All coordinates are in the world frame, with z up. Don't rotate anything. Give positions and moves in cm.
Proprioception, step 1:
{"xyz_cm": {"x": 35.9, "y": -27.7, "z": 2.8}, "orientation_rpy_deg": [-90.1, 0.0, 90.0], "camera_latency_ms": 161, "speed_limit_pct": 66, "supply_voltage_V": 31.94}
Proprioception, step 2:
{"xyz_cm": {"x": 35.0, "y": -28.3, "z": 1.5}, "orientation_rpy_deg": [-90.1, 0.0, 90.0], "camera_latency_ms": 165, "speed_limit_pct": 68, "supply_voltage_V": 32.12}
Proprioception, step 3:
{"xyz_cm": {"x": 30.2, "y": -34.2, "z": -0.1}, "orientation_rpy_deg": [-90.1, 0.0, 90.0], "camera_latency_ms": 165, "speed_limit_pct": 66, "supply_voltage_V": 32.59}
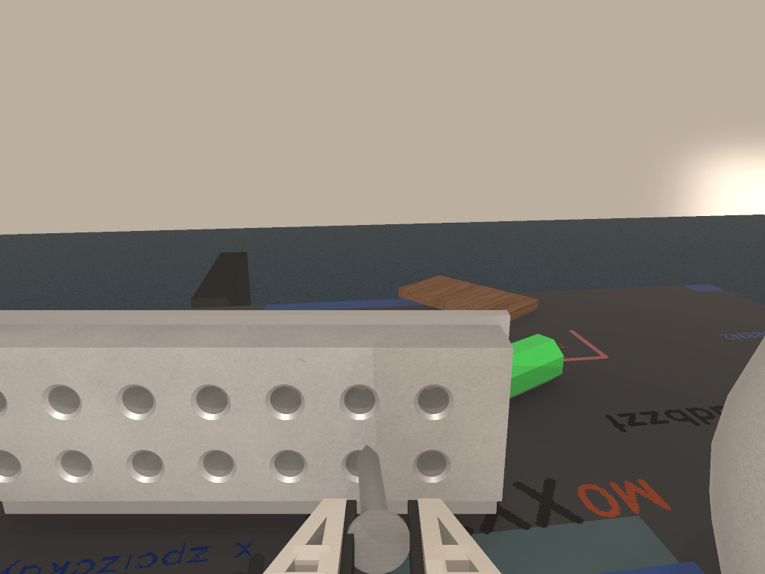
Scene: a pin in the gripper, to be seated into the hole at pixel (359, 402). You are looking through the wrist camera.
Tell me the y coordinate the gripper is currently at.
-34.2

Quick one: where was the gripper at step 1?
{"x": 35.9, "y": -27.7, "z": 2.8}
